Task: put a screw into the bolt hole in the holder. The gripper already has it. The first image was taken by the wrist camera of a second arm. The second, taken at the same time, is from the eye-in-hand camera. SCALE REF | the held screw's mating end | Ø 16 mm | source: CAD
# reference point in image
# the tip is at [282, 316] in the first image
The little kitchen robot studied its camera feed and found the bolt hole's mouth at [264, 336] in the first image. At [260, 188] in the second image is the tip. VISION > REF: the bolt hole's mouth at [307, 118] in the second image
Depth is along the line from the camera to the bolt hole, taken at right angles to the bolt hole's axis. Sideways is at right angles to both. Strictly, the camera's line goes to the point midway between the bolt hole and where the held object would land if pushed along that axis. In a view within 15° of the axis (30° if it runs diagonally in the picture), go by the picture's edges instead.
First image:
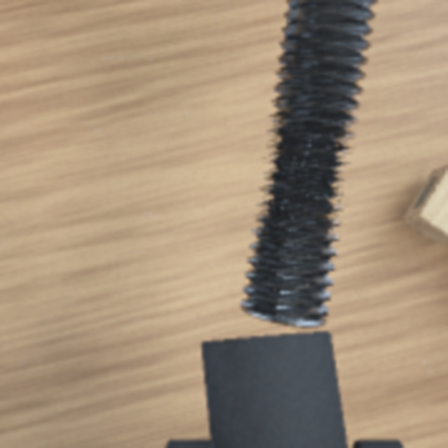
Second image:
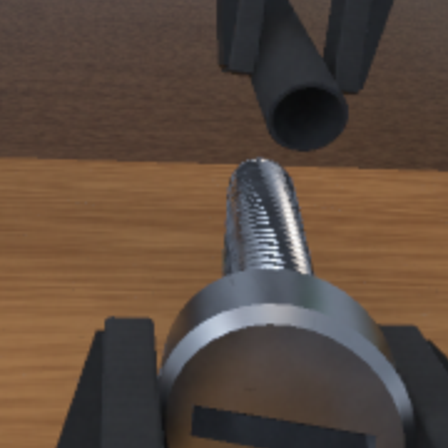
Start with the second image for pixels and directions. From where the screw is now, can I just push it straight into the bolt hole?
No. Swing the screw's tail end 2° right and 21° to the far side, pivoting on its tip. Move the screw 16 mm right and 13 mm to the near side. Then slide it straight in.
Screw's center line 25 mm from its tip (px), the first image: [303, 178]
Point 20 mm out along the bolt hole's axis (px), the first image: [248, 207]
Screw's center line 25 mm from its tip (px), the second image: [263, 227]
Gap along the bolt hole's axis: 4 mm
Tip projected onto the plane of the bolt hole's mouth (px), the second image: [257, 179]
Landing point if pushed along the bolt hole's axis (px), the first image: [285, 337]

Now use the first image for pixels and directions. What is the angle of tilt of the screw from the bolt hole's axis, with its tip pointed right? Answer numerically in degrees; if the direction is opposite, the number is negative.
-16

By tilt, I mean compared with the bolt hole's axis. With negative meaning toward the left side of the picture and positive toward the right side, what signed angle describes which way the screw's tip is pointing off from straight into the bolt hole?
-16°

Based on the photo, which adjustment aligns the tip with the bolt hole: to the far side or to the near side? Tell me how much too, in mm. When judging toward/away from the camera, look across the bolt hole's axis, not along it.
20 mm to the near side

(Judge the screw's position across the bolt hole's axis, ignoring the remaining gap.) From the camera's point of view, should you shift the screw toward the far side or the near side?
The near side
